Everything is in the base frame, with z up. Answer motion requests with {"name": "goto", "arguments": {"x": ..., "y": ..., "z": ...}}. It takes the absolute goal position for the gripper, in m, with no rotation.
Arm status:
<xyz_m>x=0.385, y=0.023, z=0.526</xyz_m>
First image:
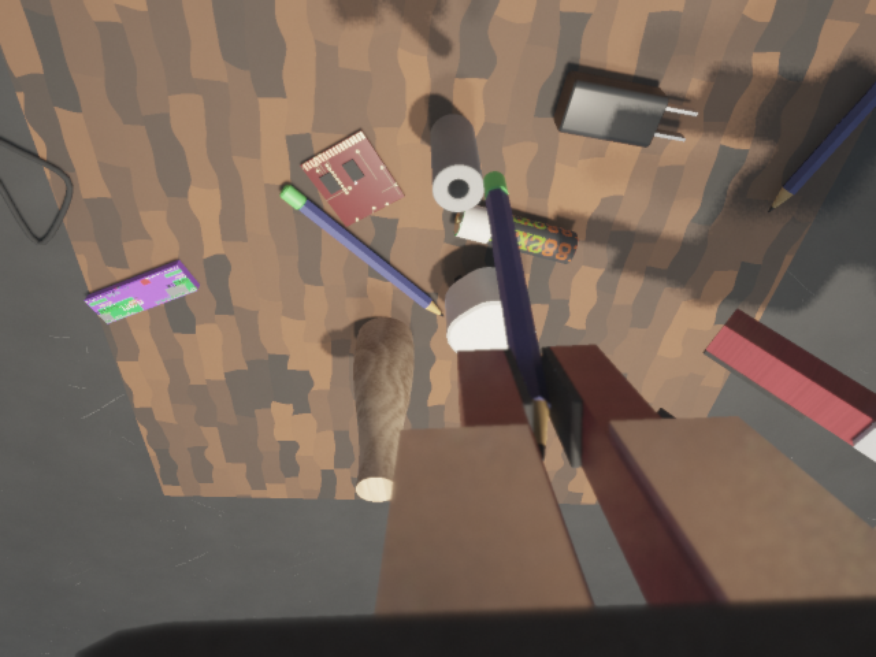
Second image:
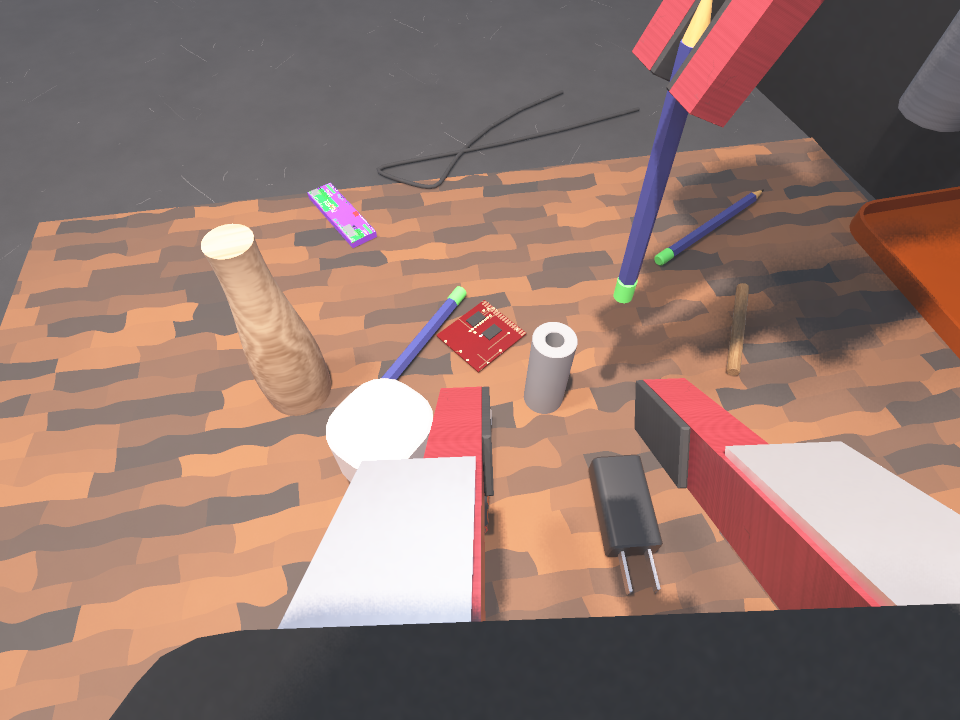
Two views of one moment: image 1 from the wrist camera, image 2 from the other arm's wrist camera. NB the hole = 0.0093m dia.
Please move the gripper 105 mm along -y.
{"name": "goto", "arguments": {"x": 0.385, "y": -0.082, "z": 0.526}}
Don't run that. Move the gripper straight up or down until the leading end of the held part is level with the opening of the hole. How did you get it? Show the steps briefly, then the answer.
Now at x=0.385, y=0.023, z=0.526
Move by x=0.000, y=0.000, z=-0.036
x: 0.385 + 0.000 = 0.385
y: 0.023 + 0.000 = 0.023
z: 0.526 - 0.036 = 0.490
Answer: {"name": "goto", "arguments": {"x": 0.385, "y": 0.023, "z": 0.490}}
